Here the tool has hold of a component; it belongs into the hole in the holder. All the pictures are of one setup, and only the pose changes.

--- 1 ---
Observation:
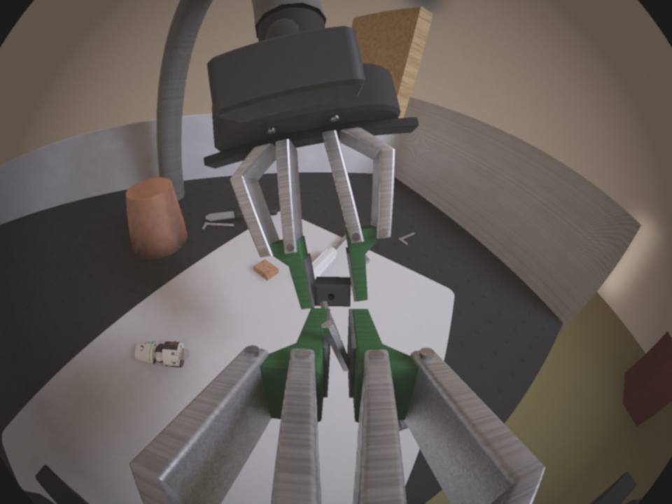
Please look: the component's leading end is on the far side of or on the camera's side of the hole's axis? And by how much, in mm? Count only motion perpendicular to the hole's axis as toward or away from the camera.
far side, 0.6 mm
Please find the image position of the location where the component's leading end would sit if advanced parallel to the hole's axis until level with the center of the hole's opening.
[324, 297]

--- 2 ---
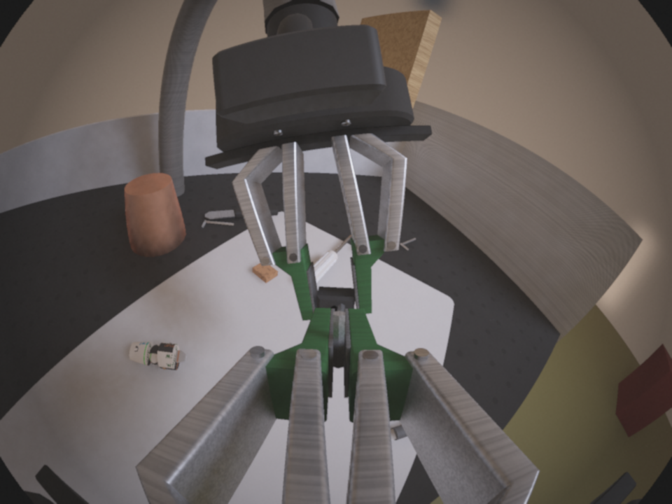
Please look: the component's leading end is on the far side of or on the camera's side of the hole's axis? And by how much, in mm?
camera's side, 2.3 mm
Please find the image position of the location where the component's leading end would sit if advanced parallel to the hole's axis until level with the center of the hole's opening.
[341, 305]

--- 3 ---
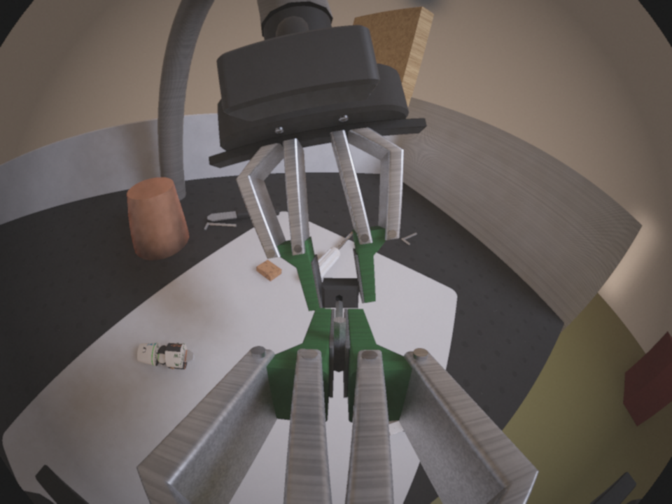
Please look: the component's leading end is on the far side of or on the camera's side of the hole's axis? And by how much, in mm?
0.0 mm
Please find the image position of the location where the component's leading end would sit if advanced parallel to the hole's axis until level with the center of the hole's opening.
[339, 298]

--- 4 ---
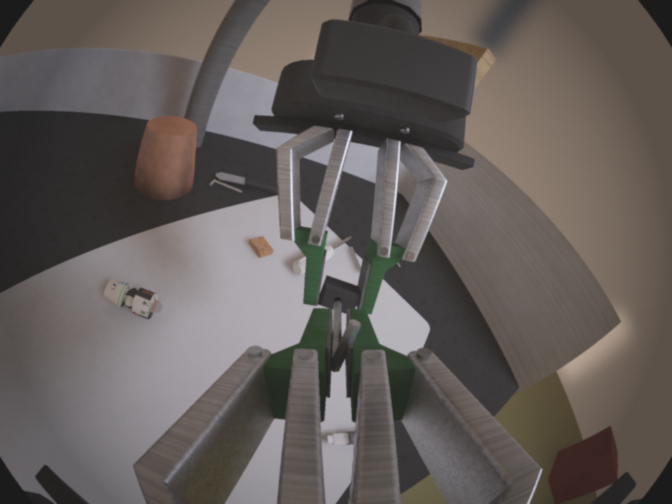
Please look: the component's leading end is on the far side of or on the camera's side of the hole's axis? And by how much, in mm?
0.0 mm
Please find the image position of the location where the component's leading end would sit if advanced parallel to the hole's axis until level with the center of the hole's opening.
[337, 300]

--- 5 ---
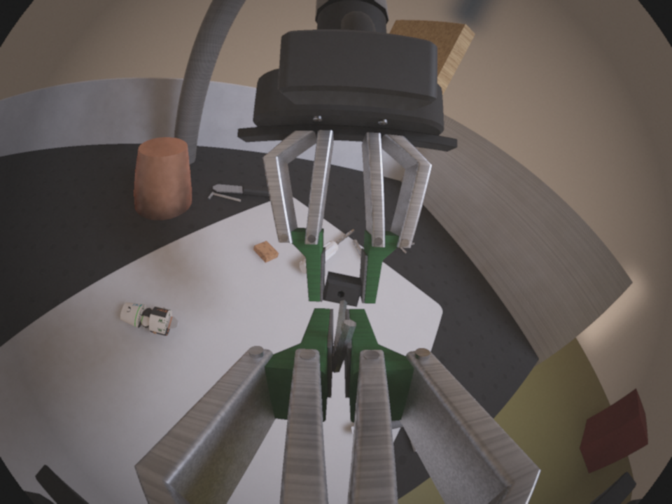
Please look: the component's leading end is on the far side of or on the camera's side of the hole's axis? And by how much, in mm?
far side, 0.7 mm
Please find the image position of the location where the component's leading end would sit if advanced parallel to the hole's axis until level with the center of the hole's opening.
[343, 295]

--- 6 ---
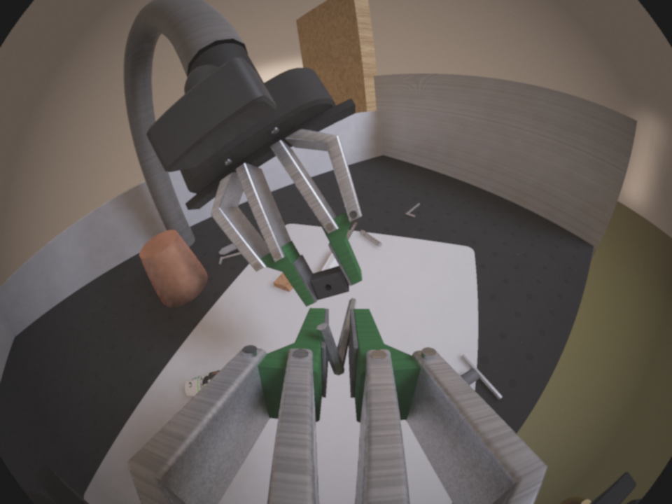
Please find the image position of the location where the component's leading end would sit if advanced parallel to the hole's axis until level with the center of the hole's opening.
[352, 288]

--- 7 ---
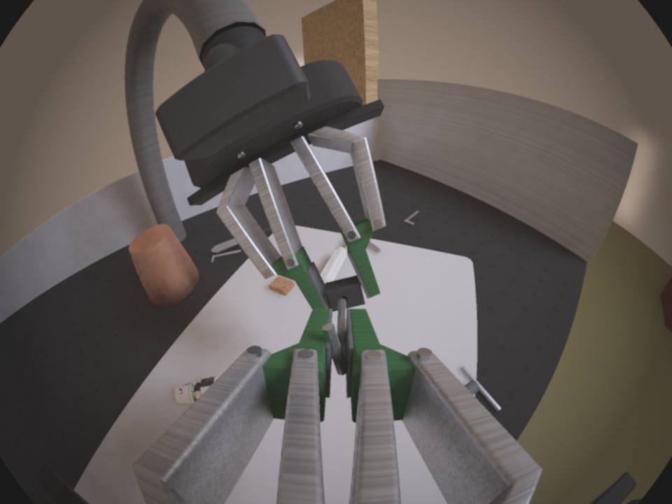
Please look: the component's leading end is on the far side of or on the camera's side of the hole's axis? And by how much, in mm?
camera's side, 2.4 mm
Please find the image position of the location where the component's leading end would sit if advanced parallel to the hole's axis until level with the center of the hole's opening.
[341, 295]

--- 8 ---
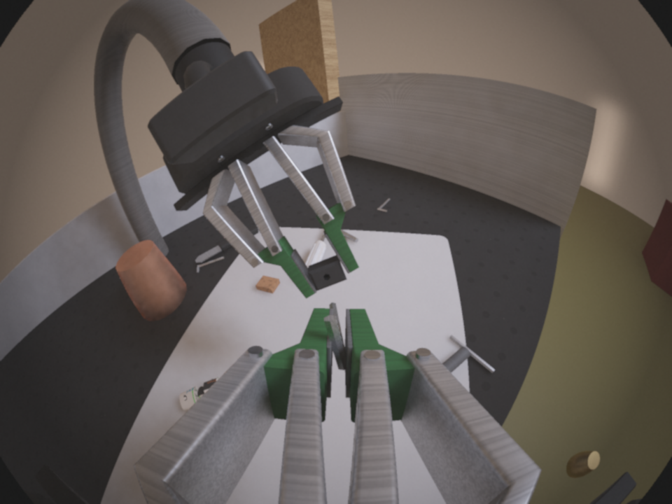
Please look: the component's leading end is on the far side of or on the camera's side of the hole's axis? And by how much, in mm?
far side, 8.1 mm
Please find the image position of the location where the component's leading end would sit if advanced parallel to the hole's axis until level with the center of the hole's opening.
[329, 288]
